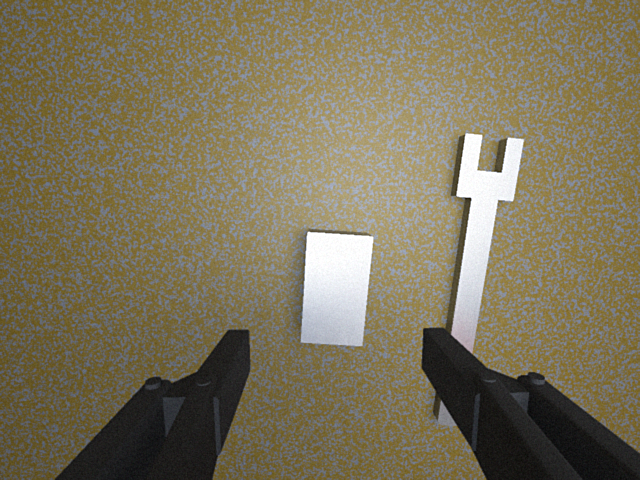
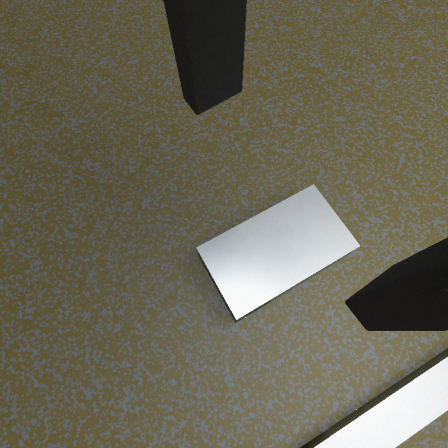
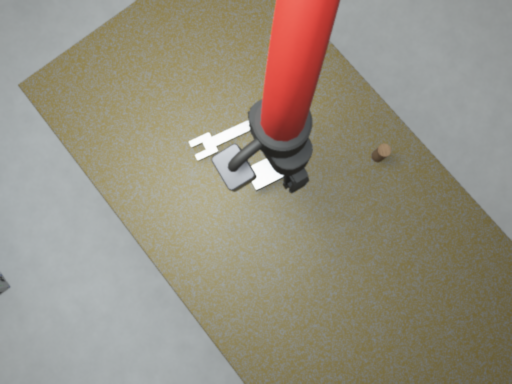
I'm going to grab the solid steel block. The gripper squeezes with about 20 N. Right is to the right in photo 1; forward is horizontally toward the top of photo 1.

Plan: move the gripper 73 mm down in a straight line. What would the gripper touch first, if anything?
Nothing
